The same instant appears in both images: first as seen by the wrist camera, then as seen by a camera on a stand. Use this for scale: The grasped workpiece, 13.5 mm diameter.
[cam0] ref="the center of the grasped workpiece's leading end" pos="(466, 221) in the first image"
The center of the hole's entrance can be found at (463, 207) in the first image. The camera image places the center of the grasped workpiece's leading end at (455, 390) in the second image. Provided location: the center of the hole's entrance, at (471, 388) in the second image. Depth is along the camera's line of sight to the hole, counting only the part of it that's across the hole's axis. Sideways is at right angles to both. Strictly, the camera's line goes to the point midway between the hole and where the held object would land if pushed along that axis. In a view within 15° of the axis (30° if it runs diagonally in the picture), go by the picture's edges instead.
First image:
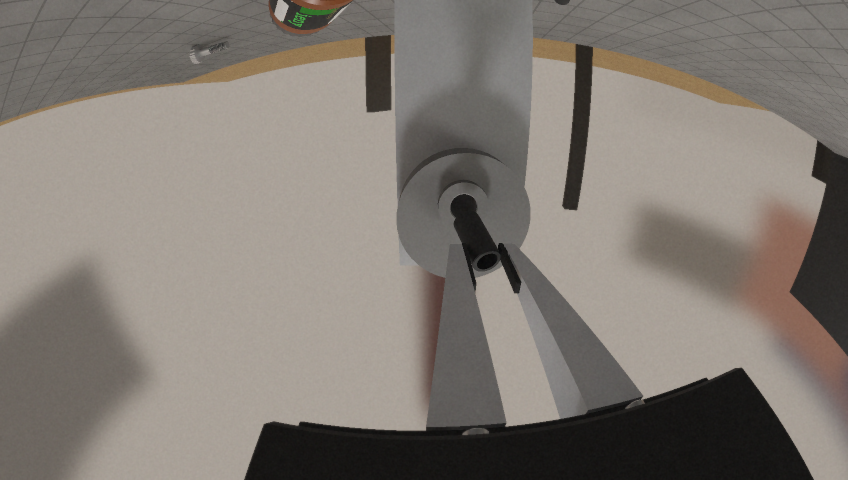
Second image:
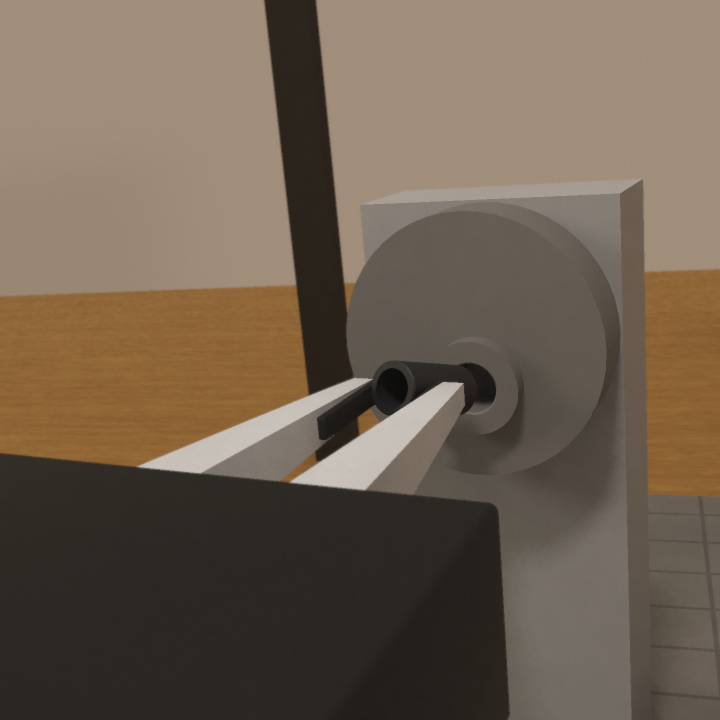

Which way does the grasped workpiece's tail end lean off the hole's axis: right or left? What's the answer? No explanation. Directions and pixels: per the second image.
left
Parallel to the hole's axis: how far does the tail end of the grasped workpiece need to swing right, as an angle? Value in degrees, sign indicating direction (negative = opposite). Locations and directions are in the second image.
15
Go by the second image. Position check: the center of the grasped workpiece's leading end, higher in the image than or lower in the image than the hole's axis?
higher
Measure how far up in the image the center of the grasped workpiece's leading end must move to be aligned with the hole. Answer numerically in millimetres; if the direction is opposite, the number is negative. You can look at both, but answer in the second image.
-3.3
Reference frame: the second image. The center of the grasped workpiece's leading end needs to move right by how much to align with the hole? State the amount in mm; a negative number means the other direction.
0.4
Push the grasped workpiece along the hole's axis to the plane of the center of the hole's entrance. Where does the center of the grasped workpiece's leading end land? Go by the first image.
(463, 213)
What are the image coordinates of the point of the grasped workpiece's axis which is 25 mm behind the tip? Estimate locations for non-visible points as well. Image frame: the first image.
(485, 257)
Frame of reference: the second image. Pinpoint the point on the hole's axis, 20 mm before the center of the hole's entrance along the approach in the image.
(445, 412)
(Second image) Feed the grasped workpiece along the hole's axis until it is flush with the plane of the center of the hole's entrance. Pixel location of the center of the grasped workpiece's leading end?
(470, 377)
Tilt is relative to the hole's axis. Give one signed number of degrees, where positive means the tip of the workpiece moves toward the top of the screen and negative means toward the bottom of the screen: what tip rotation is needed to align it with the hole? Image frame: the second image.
16
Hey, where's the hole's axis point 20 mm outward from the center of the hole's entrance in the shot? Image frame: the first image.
(469, 221)
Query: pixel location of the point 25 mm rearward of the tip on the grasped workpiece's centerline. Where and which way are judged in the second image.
(398, 388)
